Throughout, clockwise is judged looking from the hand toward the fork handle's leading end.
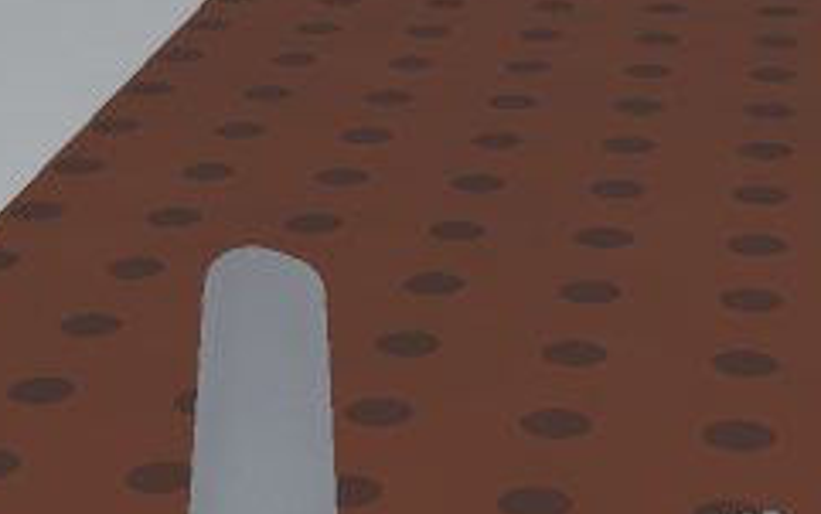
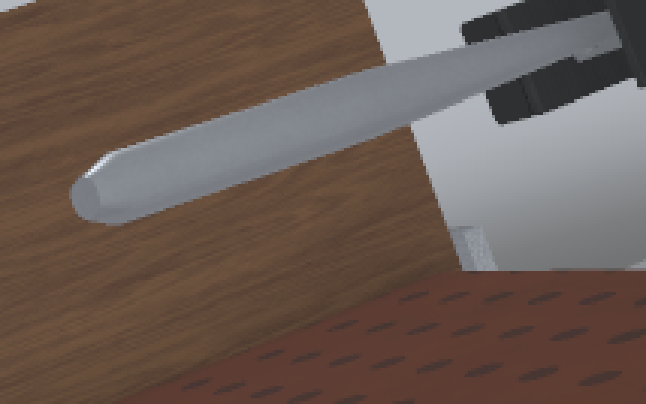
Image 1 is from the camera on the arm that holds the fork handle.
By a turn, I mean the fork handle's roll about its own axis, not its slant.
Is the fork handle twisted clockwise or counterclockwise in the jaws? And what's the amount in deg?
17 degrees clockwise
